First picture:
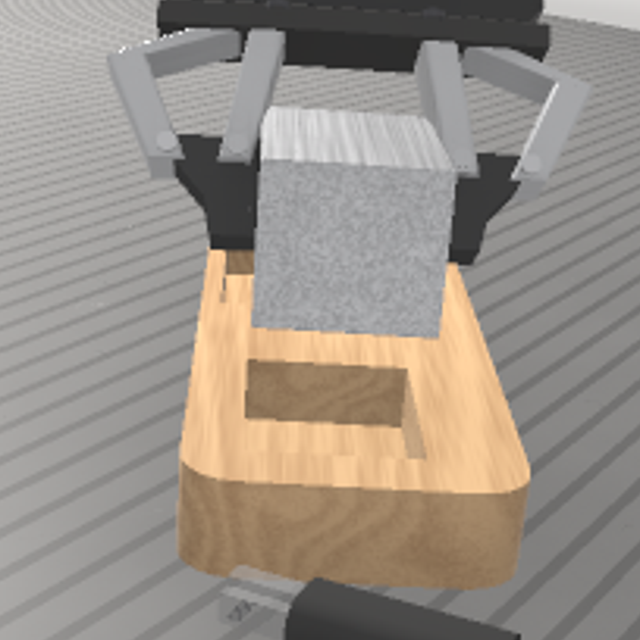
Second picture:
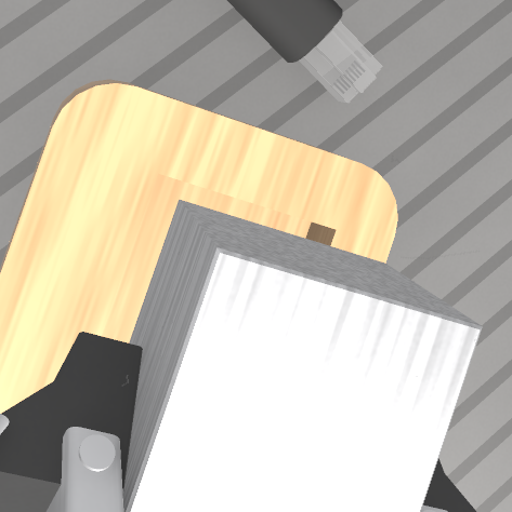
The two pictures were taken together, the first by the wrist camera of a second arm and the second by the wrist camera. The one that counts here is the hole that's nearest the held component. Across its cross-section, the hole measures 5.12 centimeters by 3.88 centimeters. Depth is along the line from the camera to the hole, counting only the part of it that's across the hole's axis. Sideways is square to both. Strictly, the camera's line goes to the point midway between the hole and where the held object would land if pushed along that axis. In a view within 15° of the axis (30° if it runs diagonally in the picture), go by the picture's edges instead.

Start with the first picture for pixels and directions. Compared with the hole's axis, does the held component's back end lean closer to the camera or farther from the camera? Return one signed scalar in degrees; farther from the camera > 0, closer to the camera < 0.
0

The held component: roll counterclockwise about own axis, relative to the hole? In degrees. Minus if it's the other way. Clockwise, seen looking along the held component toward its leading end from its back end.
0

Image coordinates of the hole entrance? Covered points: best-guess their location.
(331,406)

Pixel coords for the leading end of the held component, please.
(340,293)

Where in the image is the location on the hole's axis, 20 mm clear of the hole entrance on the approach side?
(337,323)

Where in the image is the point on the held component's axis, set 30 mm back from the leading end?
(351,159)

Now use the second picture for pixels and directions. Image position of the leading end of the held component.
(236,374)

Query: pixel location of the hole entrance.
(207,324)

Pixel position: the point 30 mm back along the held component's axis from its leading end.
(281,459)

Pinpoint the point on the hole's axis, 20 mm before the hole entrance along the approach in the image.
(227,360)

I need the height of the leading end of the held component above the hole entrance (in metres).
0.027 m

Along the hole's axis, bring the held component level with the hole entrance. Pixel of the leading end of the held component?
(208,323)

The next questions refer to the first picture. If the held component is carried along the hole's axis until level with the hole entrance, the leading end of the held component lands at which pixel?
(331,406)
